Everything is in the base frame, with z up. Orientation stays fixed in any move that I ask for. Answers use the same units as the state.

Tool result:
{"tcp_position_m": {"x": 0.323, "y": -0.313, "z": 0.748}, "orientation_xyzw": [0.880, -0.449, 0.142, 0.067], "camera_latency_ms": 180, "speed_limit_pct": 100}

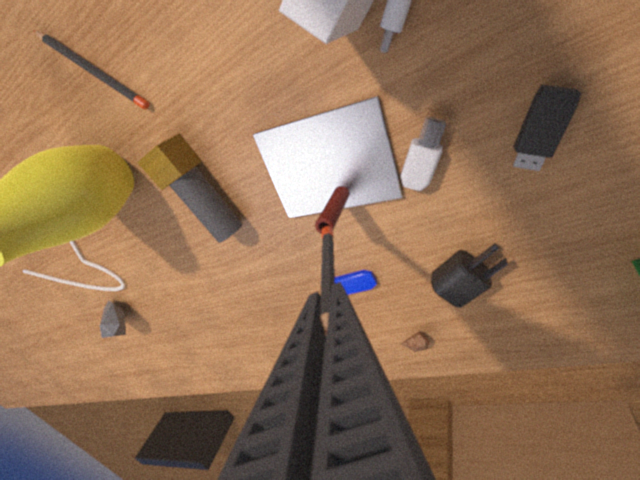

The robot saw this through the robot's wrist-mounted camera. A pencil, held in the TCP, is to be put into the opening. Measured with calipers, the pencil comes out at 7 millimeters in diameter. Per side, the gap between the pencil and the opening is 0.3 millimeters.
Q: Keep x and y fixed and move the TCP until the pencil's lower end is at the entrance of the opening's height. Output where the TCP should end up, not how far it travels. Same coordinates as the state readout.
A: {"x": 0.323, "y": -0.313, "z": 0.746}
